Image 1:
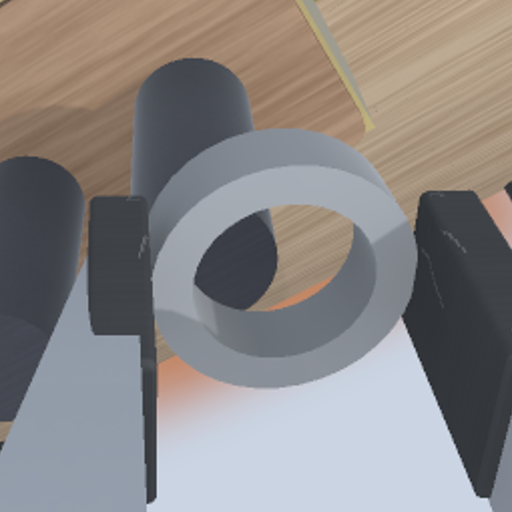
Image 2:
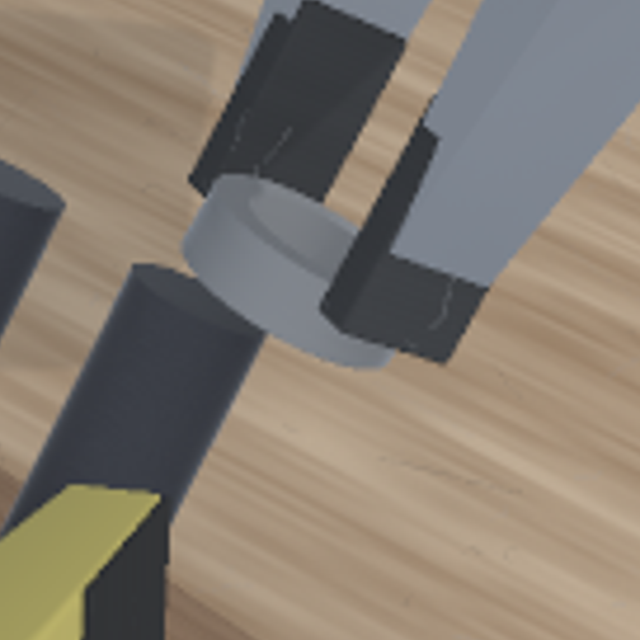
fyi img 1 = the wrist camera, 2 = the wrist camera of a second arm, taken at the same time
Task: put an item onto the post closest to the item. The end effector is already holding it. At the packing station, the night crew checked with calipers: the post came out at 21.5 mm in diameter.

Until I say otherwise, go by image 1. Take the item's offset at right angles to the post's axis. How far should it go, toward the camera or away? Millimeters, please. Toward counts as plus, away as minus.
-5.9 mm
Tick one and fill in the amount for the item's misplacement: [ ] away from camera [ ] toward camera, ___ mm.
Toward camera, 5.9 mm
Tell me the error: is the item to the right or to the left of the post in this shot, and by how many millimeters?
To the right, 9.3 millimeters
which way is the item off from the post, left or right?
right
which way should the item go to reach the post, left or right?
left
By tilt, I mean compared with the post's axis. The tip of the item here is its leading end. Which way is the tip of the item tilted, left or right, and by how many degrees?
Left, 6 degrees
